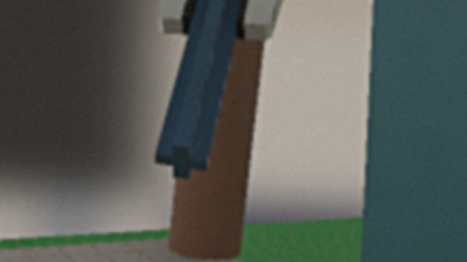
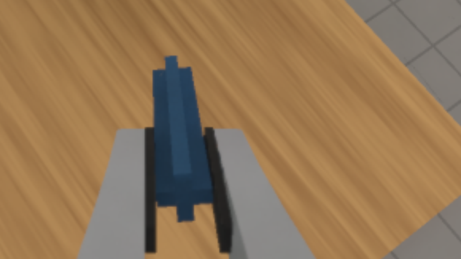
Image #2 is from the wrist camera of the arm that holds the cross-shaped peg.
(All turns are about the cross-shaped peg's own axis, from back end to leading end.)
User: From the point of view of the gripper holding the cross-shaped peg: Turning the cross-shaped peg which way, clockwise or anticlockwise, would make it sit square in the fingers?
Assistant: Clockwise
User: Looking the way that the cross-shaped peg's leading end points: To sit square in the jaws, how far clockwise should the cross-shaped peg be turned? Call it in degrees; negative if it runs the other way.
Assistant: 5
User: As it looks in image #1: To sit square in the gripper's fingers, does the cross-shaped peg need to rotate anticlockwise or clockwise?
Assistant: Anticlockwise
